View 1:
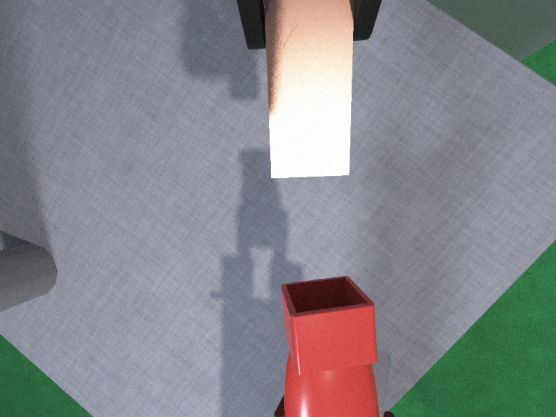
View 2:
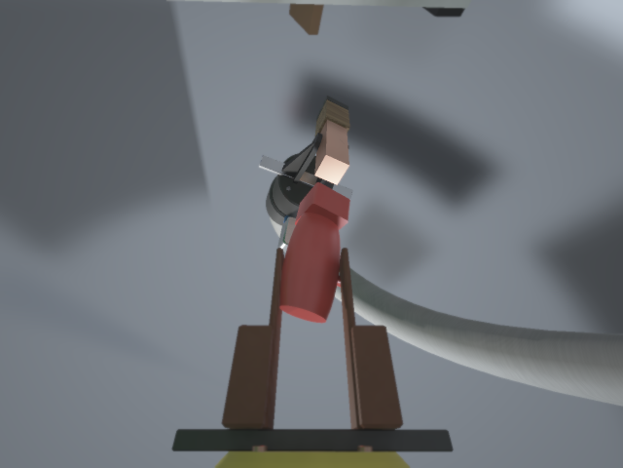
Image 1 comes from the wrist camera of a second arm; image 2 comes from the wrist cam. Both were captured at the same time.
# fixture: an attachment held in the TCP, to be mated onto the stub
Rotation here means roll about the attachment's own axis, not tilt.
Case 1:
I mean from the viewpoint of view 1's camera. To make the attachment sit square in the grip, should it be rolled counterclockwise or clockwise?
Clockwise
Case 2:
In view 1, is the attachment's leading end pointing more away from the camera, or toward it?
Toward
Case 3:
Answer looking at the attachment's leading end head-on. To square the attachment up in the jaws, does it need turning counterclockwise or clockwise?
Clockwise
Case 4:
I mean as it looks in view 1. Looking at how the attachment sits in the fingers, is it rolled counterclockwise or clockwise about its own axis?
Counterclockwise
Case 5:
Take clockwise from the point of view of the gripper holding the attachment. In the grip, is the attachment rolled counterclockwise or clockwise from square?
Clockwise
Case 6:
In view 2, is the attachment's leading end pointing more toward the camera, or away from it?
Away
